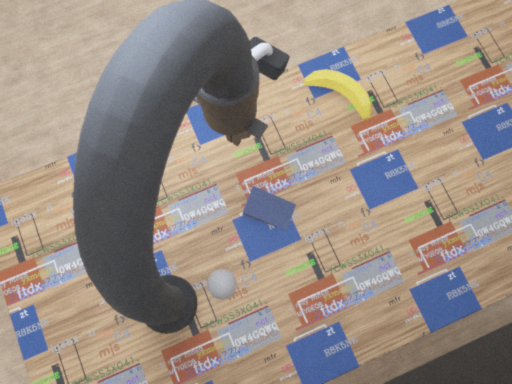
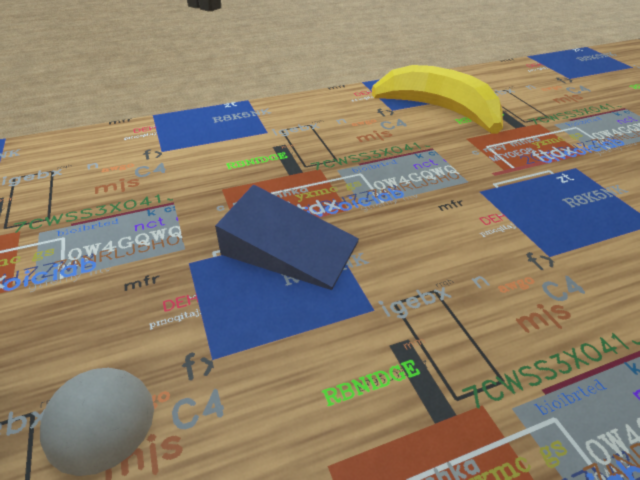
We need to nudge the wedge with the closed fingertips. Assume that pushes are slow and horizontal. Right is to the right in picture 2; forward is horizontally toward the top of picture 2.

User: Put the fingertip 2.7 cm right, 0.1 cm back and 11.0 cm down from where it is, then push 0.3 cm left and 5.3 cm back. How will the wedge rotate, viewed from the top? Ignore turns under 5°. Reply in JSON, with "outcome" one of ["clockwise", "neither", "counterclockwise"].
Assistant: {"outcome": "counterclockwise"}
